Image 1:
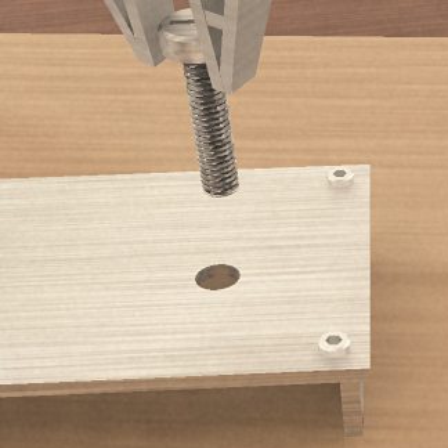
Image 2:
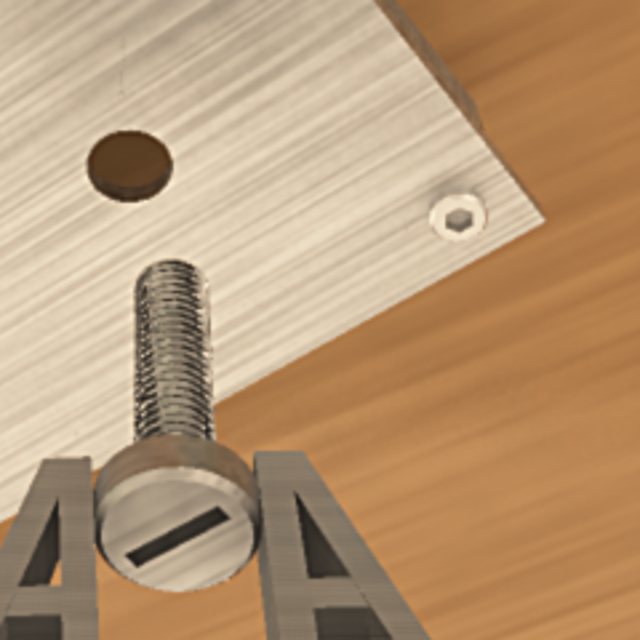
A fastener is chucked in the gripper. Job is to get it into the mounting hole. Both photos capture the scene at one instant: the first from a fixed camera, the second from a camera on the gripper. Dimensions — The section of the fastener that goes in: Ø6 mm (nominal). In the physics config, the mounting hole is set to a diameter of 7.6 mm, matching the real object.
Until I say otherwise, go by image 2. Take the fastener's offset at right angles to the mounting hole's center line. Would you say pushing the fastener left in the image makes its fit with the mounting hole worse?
No
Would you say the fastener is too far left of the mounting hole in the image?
No
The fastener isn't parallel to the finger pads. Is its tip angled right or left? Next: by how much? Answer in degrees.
Right, 3°
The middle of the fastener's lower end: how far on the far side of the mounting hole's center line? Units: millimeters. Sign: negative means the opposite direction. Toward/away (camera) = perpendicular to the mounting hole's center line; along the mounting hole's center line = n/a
-0.5
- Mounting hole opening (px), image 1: (217,277)
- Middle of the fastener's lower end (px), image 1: (221,188)
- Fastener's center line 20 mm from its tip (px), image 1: (204,73)
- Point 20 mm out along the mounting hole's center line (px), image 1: (201,174)
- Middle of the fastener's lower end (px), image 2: (171,287)
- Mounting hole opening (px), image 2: (129,166)
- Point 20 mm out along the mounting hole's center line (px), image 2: (128,305)
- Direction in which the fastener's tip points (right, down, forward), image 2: [0.07, -0.55, 0.83]
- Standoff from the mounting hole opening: 18.2 mm
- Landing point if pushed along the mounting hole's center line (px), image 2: (168,162)
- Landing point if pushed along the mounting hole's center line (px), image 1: (234,281)
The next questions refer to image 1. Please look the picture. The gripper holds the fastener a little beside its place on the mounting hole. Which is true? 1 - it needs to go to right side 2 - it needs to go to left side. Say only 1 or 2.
2
